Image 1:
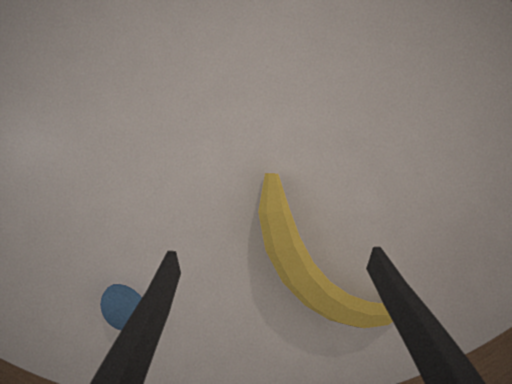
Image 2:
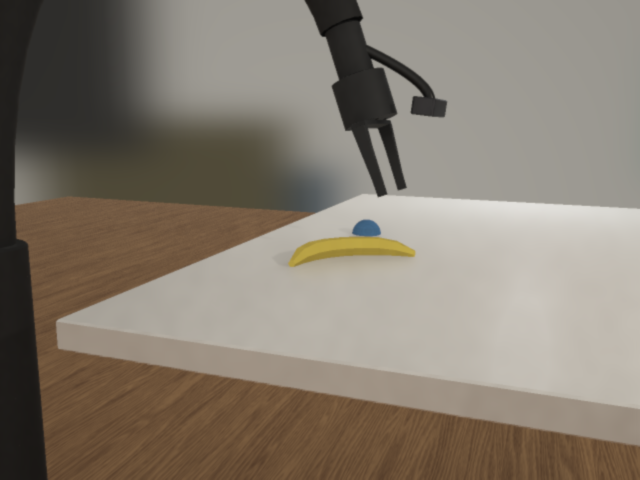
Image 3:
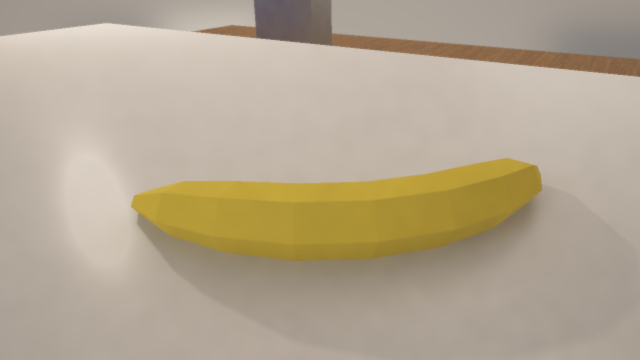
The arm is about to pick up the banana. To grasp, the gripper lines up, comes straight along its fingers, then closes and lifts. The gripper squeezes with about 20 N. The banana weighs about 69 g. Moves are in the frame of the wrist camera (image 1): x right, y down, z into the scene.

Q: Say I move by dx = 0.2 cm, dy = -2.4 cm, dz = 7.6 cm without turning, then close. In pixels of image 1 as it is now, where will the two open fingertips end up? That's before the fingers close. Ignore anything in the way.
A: [212, 200] and [328, 199]

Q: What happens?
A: It's held firmly, and lifts cleanly.

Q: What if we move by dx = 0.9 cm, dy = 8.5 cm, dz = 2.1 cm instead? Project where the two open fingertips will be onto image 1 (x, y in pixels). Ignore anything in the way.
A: [215, 383] and [349, 375]

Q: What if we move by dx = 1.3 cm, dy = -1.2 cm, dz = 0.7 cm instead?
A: [210, 232] and [388, 228]

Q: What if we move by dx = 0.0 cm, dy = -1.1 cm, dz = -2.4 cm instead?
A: [157, 251] and [397, 245]

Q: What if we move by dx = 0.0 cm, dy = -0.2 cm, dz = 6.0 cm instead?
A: [205, 235] and [331, 233]
